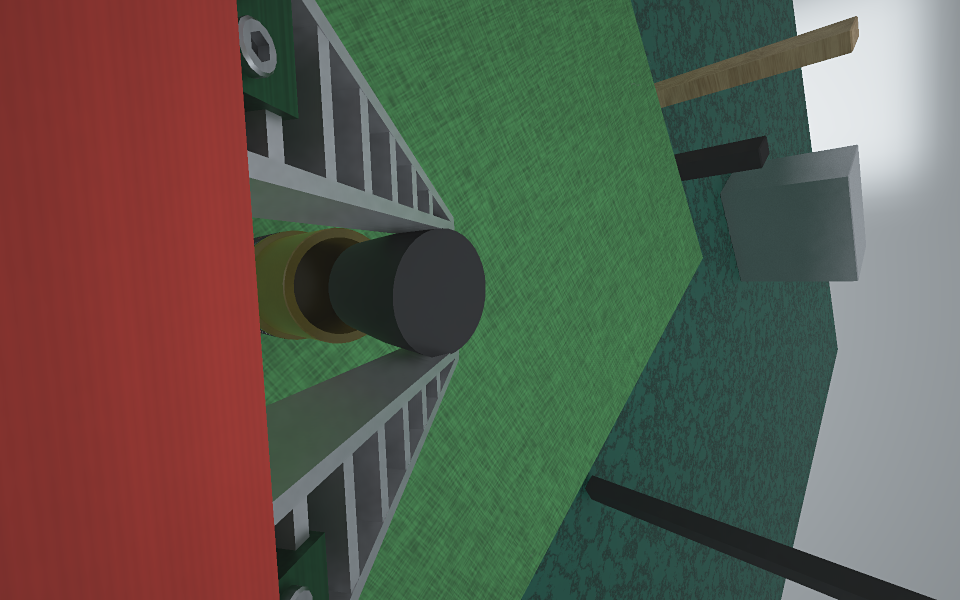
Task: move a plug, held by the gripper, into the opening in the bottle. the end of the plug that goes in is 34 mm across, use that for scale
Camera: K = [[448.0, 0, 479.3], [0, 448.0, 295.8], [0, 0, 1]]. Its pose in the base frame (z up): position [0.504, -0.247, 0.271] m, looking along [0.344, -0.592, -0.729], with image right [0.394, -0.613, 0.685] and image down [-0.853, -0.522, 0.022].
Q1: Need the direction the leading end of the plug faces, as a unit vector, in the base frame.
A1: [-0.01, 0.12, -0.99]
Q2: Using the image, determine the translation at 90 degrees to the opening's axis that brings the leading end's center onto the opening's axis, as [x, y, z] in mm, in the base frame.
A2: [-0.2, 0.3, 0.0]
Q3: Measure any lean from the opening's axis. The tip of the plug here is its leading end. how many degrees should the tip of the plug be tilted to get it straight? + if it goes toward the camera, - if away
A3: -6.2°
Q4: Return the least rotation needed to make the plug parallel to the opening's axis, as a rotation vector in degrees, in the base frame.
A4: [-7, -1, 0]
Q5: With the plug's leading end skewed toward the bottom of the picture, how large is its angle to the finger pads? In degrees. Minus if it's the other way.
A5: -2.8
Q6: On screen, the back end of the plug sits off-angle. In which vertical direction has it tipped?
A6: Down
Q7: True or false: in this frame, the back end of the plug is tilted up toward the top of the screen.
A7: False
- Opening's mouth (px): (342, 285)
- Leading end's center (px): (368, 286)
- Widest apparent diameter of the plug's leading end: 88 px
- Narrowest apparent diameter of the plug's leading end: 74 px
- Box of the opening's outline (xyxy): [294, 237, 384, 333]
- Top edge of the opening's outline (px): (342, 237)
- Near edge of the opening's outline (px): (293, 285)
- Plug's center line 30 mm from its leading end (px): (430, 292)
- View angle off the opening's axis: 26.2 degrees
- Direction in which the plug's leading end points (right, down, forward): [-0.76, -0.07, 0.65]
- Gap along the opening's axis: 17.8 mm
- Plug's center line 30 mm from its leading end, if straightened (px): (422, 286)
